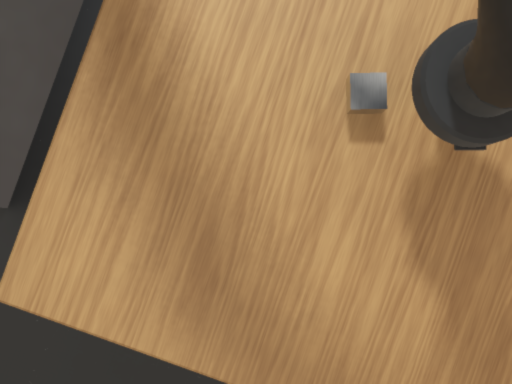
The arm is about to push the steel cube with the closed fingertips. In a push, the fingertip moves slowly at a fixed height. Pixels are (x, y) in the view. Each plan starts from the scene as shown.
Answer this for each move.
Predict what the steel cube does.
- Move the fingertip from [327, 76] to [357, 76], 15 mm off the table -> It slides, and turns clockwise by about 20° (seen from above).
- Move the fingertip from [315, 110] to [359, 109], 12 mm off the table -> It slides, and turns counterclockwise by about 15° (seen from above).
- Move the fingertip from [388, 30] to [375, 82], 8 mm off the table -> It slides, and turns clockwise by about 10° (seen from above).
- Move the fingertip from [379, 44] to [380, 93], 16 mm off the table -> It slides, and turns clockwise by about 40° (seen from above).
